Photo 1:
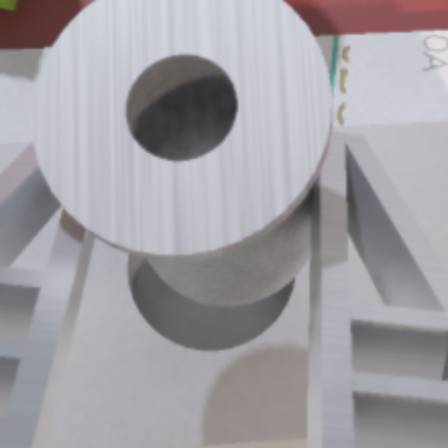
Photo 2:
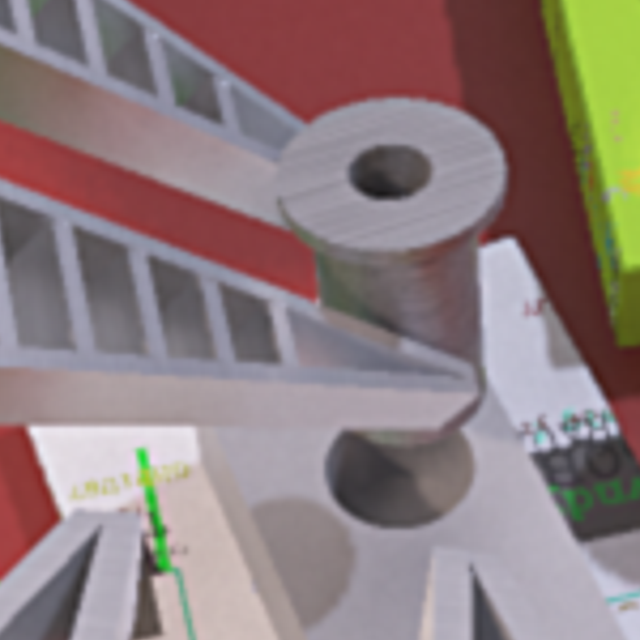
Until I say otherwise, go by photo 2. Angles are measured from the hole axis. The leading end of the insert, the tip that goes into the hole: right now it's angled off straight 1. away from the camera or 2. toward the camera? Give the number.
2
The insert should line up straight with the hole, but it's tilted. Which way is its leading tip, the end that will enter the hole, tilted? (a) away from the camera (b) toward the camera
b
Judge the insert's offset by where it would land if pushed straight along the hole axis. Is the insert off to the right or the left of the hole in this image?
The right
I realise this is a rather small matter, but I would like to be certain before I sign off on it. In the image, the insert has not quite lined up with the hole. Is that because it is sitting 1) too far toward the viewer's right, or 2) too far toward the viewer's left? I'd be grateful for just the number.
1
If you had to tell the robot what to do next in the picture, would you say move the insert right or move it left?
I'd say move it left.
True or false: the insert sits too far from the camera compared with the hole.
False
